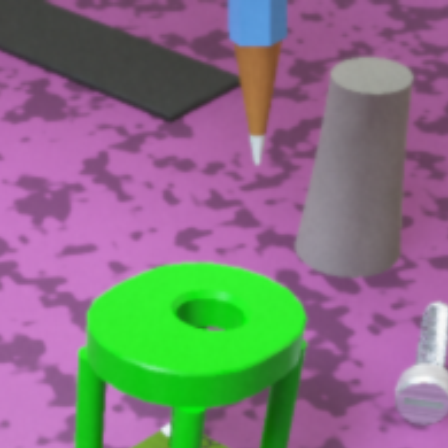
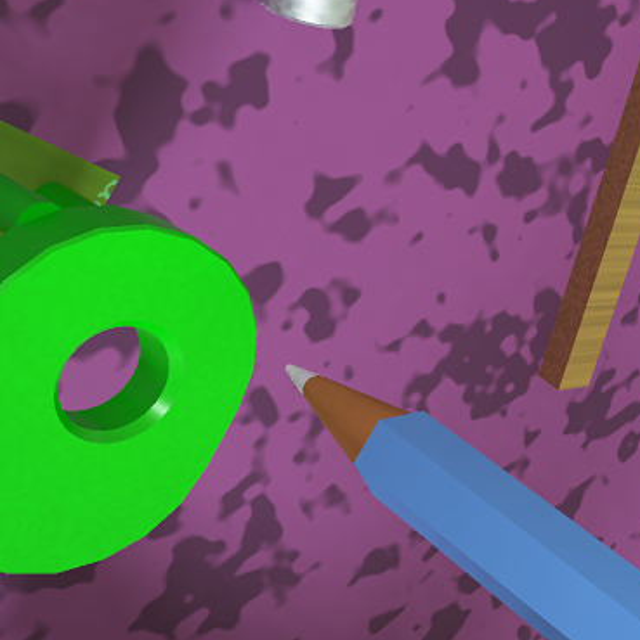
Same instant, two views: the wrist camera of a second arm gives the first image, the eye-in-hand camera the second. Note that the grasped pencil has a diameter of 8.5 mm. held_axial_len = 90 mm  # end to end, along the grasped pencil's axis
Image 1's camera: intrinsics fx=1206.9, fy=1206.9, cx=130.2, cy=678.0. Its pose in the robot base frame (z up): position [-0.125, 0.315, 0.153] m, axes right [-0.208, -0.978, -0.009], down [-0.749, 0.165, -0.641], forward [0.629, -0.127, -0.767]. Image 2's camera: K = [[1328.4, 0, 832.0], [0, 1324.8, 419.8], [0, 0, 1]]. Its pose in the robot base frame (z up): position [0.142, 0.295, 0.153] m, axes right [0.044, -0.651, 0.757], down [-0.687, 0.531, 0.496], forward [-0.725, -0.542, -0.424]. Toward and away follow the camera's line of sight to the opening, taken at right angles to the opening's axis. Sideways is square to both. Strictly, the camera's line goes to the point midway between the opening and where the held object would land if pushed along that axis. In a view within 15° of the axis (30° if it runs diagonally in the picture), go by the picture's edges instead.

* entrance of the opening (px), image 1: (211, 309)
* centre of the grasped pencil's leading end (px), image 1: (257, 163)
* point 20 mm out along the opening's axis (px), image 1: (225, 190)
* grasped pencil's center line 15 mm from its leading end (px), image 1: (257, 61)
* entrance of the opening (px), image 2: (121, 382)
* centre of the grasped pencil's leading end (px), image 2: (289, 368)
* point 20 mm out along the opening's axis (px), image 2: (245, 464)
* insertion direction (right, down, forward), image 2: [-0.81, -0.40, 0.42]
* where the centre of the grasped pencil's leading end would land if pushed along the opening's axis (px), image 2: (156, 288)
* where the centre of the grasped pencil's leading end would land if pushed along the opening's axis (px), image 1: (240, 286)
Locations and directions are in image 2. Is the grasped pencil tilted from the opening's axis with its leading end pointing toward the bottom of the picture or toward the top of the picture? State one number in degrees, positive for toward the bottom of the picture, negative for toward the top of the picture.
-5.0
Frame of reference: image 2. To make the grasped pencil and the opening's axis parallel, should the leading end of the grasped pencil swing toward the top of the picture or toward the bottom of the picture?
down
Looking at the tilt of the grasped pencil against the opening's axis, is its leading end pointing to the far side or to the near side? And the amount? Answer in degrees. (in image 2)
6.1° to the far side
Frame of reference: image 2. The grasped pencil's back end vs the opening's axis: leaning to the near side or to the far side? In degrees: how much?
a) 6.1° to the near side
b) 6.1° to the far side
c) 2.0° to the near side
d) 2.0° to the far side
a
